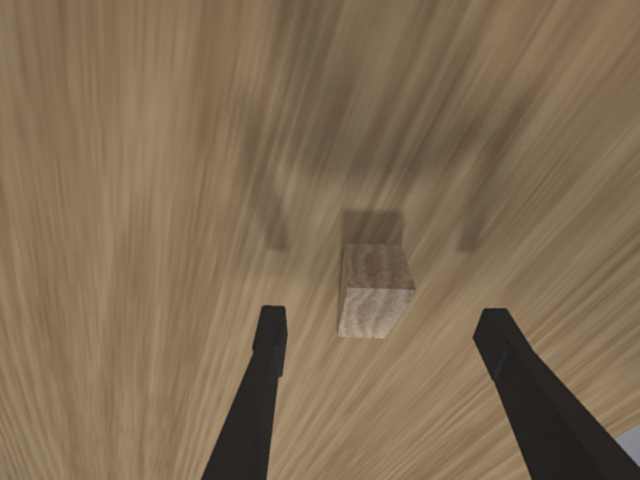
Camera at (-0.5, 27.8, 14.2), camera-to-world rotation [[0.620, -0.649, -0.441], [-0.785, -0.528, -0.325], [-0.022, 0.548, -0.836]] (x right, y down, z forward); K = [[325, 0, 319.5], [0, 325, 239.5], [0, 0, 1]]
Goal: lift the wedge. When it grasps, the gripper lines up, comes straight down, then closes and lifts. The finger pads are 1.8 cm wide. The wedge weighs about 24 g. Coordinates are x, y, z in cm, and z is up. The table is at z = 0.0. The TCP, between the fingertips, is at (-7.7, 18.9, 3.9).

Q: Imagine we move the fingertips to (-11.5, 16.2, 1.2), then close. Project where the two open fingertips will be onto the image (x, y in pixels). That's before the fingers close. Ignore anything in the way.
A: (291, 341) and (434, 343)

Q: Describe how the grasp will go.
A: A finger catches its edge, and pushes it aside.

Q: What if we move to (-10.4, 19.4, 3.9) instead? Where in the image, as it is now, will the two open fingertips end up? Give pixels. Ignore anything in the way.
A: (247, 346) and (424, 349)

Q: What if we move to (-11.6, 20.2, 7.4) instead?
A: (196, 424) and (409, 428)
